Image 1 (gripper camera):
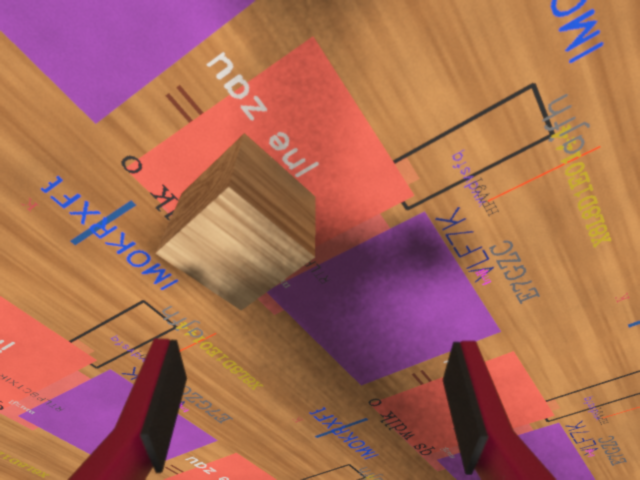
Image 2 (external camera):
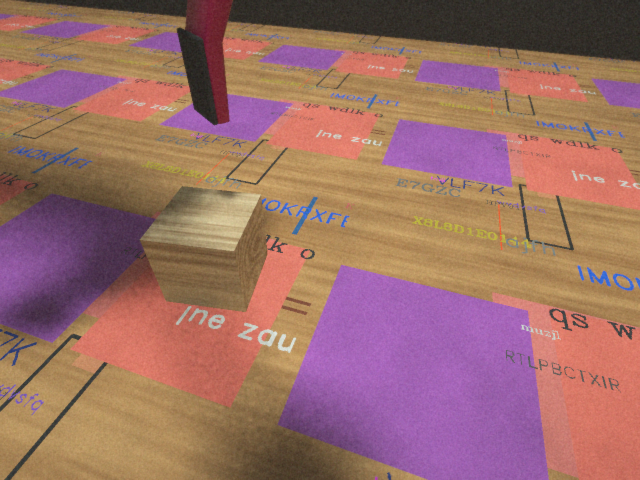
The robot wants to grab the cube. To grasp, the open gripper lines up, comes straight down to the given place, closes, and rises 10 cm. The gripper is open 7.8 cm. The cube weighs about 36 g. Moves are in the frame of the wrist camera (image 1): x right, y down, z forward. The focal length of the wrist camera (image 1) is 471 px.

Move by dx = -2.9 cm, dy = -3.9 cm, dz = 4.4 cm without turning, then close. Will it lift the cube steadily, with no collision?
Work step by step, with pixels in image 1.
Open fingertips: (142, 229) and (342, 231)
Their height above the table: 1.8 cm
Way in: clear.
The fingers overlap it by 2.1 cm from their tips.
Width at the pads: 5.4 cm
Once gripped, the pads press on it head-on.
Weight: about 36 g
Center of mass: (242, 222), 0.4 cm horizontally from the middle of where it's gripped
The pads can hold that.
Answer: Yes
